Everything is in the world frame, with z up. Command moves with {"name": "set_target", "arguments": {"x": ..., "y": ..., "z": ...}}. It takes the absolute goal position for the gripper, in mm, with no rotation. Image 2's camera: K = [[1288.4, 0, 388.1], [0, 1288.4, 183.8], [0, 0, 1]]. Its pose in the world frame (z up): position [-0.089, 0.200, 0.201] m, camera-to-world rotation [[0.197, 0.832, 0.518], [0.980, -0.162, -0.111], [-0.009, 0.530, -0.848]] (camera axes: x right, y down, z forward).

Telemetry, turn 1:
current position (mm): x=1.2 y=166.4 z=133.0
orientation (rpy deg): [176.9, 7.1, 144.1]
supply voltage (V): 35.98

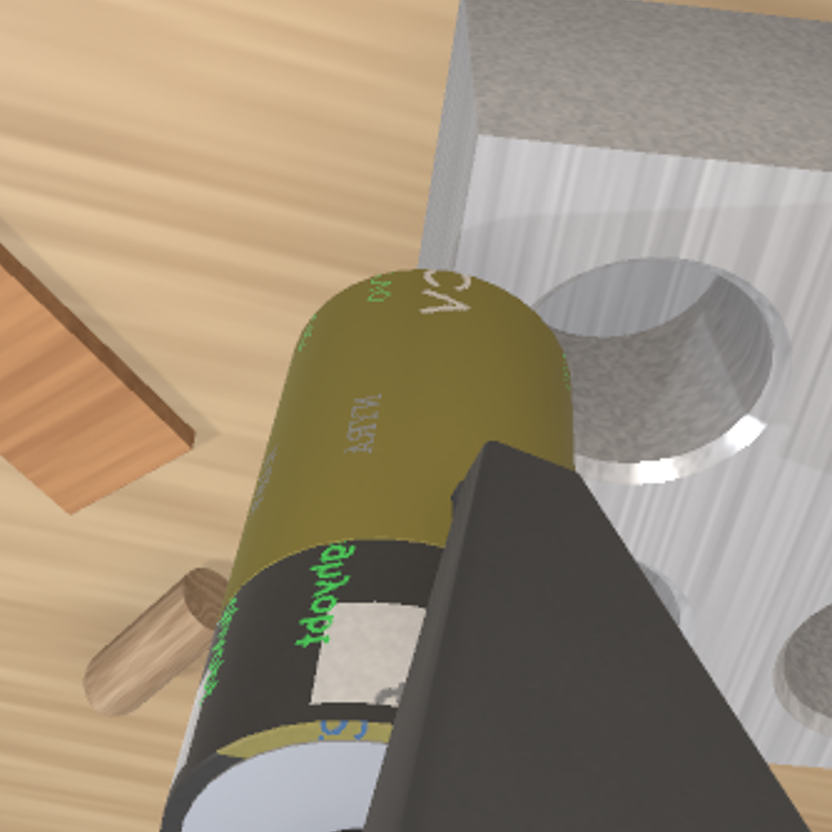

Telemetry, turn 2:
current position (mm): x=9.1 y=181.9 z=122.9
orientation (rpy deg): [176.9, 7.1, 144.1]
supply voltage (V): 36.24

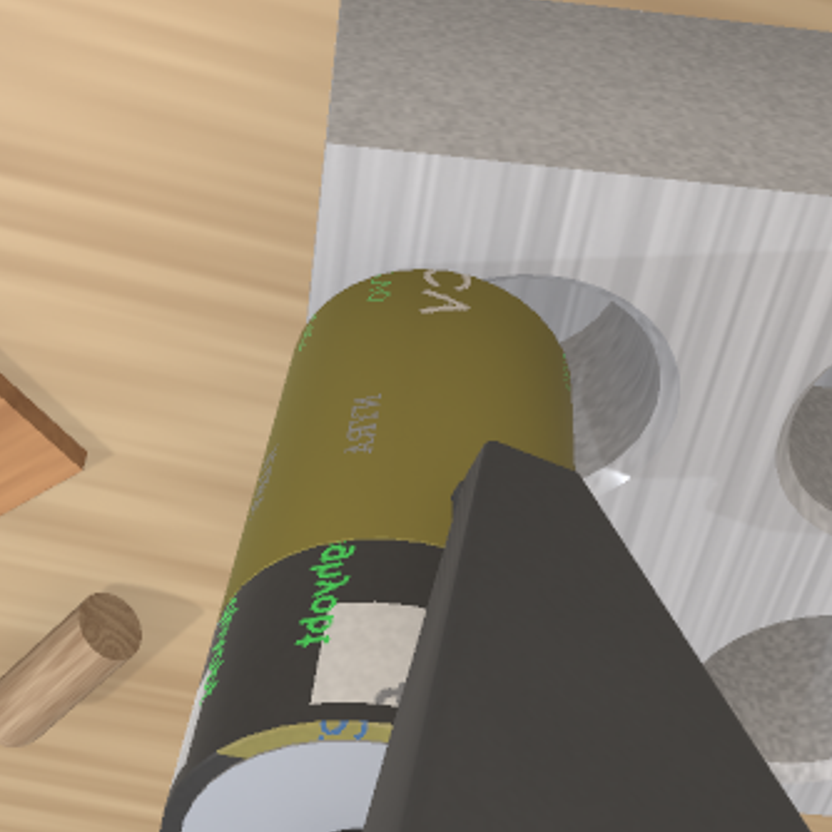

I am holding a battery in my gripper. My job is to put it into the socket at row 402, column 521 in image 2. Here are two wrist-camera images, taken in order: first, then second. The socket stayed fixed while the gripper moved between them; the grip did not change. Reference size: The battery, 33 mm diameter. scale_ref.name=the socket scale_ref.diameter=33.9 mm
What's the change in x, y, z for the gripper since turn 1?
x=7.9 y=15.5 z=-10.1
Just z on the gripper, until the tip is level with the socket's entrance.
{"name": "set_target", "arguments": {"x": 9.1, "y": 181.9, "z": 121.1}}
